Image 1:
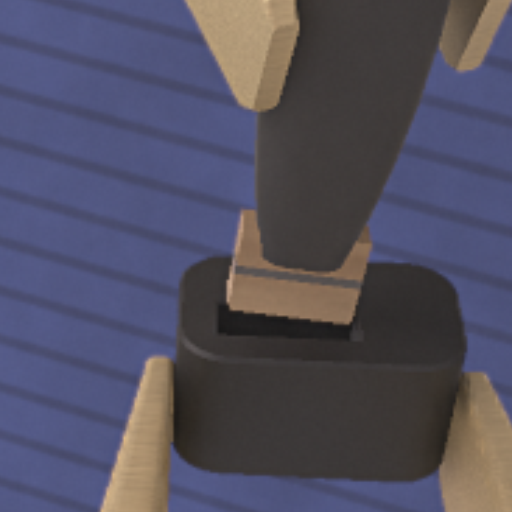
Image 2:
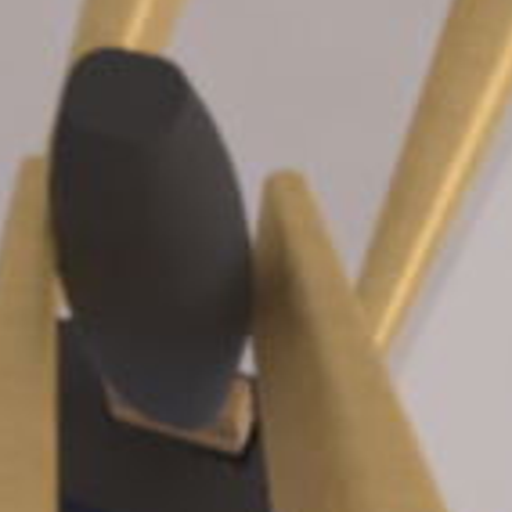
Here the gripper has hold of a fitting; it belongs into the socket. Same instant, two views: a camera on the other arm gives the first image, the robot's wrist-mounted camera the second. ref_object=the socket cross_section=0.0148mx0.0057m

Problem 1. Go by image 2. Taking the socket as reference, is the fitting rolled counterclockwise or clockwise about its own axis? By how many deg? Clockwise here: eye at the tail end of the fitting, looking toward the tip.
Counterclockwise, 1°

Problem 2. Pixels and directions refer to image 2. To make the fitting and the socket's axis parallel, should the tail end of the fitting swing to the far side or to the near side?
Far side

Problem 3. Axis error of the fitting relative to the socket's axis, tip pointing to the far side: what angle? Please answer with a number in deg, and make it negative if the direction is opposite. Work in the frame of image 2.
3

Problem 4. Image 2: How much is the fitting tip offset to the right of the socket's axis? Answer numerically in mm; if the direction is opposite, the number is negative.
-0.1

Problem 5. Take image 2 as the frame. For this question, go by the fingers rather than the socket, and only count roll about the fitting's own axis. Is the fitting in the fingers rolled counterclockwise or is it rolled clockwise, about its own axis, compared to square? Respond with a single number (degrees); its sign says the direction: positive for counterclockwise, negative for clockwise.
-18
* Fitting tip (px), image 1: [288, 307]
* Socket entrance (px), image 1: [286, 319]
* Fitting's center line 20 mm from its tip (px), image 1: [327, 135]
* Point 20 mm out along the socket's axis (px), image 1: [305, 153]
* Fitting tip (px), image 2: [182, 418]
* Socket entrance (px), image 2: [183, 420]
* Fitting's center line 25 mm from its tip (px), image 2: [163, 314]
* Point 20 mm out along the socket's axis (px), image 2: [195, 333]
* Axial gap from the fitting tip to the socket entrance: 1.3 mm
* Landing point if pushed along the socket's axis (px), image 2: [181, 423]
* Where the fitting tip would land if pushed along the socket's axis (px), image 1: [287, 316]
